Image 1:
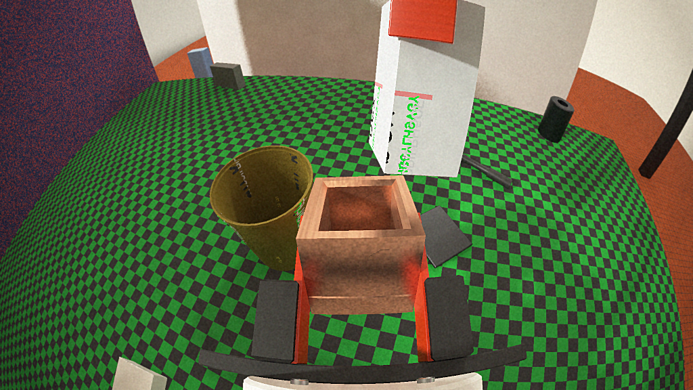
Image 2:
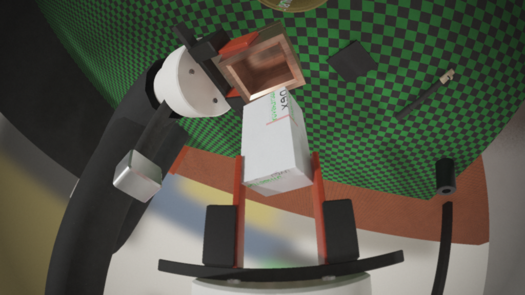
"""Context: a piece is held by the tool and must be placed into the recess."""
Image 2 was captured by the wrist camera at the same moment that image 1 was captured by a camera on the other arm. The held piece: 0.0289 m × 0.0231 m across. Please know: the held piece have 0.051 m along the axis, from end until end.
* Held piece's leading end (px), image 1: (408, 158)
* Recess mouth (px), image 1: (360, 201)
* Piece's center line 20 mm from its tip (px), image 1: (417, 100)
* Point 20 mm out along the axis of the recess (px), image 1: (358, 148)
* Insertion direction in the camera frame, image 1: [0.05, 0.89, 0.45]
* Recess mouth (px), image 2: (263, 73)
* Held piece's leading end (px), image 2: (273, 107)
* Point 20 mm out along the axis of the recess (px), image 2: (262, 89)
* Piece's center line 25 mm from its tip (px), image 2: (275, 139)
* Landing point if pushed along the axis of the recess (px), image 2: (273, 92)
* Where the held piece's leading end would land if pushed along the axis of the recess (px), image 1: (406, 201)

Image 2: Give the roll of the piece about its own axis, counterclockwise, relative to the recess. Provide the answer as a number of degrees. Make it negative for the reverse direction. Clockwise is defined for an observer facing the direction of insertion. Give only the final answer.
6

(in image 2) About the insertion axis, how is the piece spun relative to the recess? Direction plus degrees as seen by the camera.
CCW 6°

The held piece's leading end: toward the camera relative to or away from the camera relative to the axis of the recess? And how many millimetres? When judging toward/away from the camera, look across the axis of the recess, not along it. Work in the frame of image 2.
Away, 15.6 mm

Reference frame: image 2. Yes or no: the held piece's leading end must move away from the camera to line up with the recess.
No

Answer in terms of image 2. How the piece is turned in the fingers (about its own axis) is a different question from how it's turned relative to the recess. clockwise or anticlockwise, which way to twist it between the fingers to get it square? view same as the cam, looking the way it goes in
clockwise

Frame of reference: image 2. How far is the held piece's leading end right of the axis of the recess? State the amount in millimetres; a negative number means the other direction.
6.8

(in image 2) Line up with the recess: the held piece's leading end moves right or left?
Left

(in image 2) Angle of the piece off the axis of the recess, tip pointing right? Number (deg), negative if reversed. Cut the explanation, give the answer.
-3

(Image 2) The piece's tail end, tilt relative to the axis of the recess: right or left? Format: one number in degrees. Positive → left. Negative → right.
-3

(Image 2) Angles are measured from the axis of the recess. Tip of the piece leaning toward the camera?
Yes

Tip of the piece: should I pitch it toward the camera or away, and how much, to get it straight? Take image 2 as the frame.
Away, 6°

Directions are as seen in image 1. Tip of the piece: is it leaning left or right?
Left.

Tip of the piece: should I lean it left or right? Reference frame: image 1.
Right.
